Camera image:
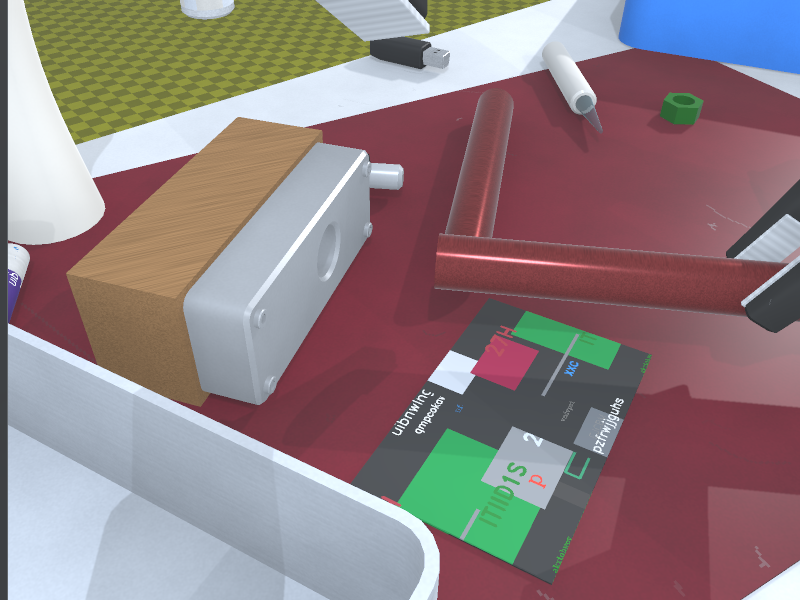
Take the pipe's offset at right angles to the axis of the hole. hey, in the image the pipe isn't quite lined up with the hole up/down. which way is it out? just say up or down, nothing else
up

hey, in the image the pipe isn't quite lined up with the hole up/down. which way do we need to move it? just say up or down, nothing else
down

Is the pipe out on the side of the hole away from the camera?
No

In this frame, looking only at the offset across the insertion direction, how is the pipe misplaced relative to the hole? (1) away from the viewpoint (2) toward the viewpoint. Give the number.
2

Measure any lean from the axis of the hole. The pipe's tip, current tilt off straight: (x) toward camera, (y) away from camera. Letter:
x

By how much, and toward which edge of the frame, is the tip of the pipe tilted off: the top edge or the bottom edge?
6° toward the bottom edge
